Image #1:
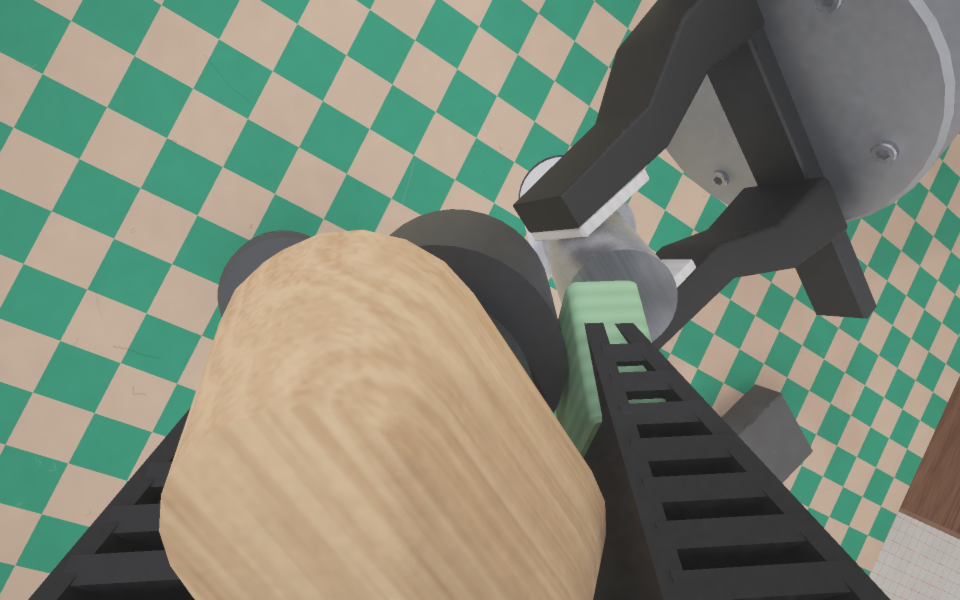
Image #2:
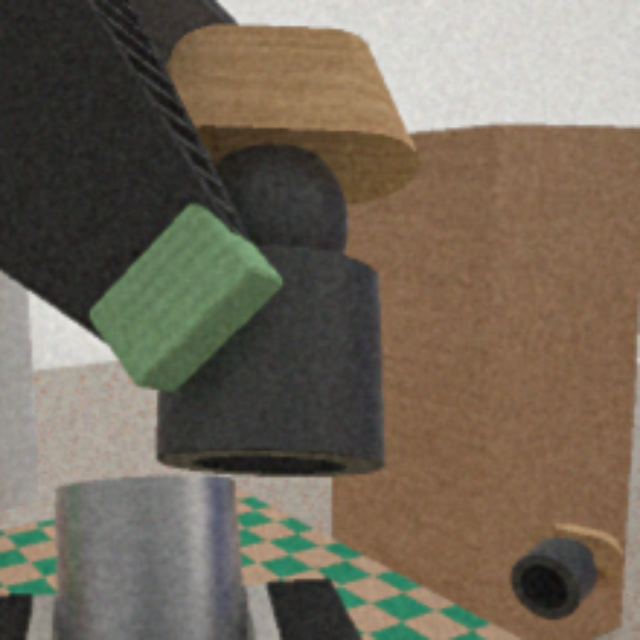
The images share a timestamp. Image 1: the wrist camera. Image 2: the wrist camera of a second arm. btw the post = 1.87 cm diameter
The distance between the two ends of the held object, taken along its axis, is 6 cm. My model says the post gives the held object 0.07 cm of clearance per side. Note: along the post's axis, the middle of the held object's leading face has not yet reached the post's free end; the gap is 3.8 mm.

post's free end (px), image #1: (620,303)
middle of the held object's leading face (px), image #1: (457,301)
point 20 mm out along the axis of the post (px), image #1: (654,362)
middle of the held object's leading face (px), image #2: (268,465)
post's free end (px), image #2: (145,485)
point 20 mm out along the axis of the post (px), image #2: (136,302)
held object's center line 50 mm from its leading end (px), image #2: (270,121)
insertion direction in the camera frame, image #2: [0.05, 0.96, -0.28]
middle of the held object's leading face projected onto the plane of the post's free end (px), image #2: (270,495)
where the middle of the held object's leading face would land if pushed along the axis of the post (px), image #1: (457,292)
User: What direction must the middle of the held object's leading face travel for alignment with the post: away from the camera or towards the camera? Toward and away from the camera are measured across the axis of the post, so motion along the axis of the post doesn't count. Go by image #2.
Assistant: towards
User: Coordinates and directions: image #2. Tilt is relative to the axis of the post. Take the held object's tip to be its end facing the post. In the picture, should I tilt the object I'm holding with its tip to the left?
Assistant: No
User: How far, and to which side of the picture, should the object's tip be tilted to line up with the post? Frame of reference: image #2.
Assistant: 5° to the right
